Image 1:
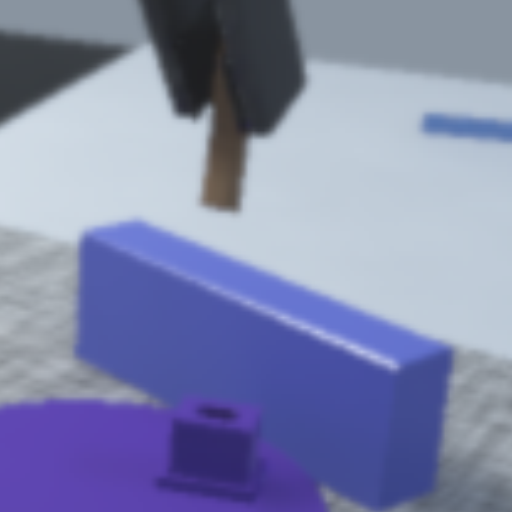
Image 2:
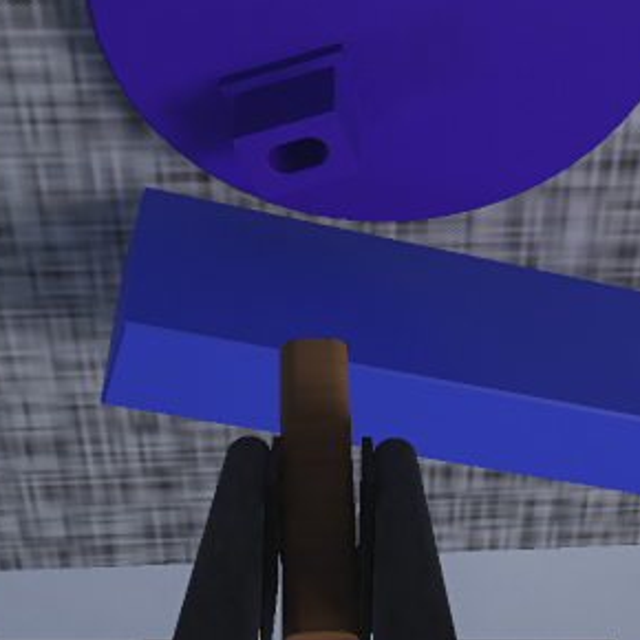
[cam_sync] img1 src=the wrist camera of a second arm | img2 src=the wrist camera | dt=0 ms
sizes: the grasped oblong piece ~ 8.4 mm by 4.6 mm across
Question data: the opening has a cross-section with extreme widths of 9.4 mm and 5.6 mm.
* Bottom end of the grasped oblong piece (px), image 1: (219, 208)
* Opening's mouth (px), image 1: (218, 412)
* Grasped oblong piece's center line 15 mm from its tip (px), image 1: (229, 130)
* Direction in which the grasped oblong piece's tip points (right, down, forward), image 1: [-0.11, 0.96, 0.26]
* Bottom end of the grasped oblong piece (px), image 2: (313, 348)
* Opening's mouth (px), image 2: (297, 156)
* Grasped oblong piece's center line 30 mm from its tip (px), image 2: (319, 567)
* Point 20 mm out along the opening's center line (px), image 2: (295, 242)
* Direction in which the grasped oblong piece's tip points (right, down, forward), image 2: [-0.10, -0.69, 0.71]
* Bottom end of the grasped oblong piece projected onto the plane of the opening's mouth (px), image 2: (313, 147)
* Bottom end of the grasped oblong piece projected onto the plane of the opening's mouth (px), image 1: (203, 411)

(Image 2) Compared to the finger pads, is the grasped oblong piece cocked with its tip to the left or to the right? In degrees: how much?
Left, 3°

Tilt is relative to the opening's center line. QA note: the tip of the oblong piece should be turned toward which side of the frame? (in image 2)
Right

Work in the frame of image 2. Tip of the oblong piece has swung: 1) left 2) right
1

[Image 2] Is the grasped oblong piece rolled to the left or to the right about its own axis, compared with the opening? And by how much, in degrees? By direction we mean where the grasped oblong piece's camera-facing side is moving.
Right, 21°

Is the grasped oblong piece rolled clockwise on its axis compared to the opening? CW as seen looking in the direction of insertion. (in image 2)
Yes

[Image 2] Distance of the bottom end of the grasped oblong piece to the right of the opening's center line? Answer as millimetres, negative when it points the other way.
+2

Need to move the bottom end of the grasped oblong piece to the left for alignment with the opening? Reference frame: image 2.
Yes

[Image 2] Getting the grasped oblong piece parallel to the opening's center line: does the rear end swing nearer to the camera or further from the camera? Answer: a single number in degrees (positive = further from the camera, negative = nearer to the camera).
-8

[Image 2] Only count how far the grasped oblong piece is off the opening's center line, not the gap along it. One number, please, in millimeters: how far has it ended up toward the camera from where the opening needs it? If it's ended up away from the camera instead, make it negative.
+2 mm

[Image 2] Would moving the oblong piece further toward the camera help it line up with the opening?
No

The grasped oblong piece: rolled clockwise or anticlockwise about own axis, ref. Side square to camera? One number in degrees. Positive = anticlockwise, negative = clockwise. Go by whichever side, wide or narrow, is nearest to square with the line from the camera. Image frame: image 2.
-2
